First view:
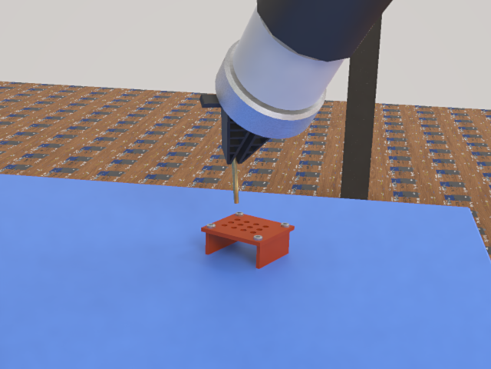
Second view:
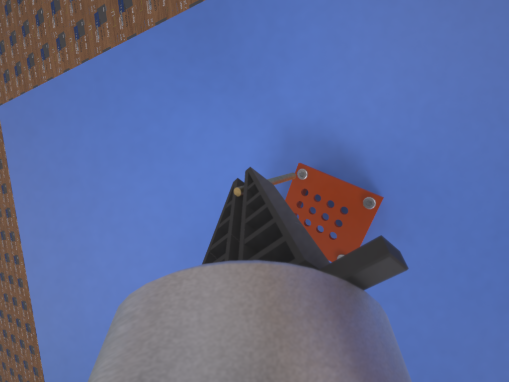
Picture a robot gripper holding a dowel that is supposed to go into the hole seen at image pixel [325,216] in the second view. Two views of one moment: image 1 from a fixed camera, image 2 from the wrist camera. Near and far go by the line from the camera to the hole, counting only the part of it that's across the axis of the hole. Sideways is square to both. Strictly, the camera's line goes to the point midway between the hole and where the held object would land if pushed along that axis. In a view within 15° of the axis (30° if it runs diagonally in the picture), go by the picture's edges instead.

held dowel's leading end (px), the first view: [236, 202]
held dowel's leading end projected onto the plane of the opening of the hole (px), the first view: [236, 215]
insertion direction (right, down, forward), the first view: [-0.04, 0.96, 0.27]
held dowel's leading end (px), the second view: [293, 175]
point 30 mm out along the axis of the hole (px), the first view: [251, 190]
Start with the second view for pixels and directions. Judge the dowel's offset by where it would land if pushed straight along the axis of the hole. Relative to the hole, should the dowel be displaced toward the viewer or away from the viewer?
Toward the viewer
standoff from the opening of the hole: 10 mm
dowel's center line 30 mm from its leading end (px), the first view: [234, 167]
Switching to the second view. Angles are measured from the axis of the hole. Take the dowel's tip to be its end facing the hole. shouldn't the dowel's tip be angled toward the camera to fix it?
no
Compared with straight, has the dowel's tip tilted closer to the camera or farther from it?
Closer to the camera.
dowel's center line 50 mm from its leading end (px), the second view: [243, 190]
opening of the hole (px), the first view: [249, 227]
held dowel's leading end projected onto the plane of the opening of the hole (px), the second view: [299, 174]
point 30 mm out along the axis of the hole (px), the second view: [308, 228]
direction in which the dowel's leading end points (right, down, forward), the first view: [0.05, 0.95, 0.31]
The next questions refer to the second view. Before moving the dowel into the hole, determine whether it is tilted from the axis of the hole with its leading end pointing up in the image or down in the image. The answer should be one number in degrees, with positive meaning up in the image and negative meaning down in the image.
1
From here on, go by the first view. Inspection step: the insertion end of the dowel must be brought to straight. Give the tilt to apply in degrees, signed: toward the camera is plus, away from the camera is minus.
2°
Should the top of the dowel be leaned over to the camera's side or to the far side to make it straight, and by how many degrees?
To the far side, 2 degrees.
